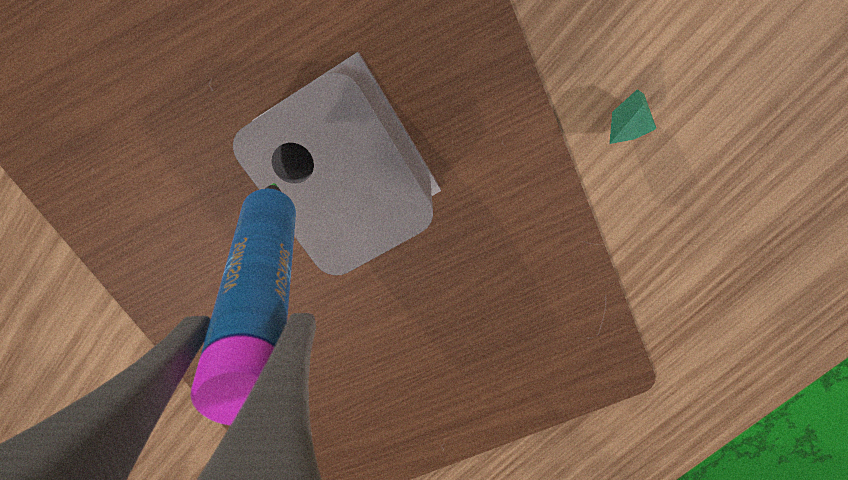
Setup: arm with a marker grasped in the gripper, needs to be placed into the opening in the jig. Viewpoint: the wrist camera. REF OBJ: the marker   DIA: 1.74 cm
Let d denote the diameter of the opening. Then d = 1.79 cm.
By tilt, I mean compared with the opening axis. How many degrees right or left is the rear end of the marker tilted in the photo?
10° right.
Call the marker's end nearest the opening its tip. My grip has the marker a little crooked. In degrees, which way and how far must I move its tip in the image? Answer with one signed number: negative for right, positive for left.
-10°
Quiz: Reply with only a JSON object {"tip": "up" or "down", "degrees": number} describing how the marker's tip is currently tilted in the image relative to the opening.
{"tip": "up", "degrees": 8}
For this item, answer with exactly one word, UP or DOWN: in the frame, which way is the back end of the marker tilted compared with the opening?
DOWN
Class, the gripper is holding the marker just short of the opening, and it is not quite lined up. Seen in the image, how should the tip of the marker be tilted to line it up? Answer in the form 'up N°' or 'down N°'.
down 8°
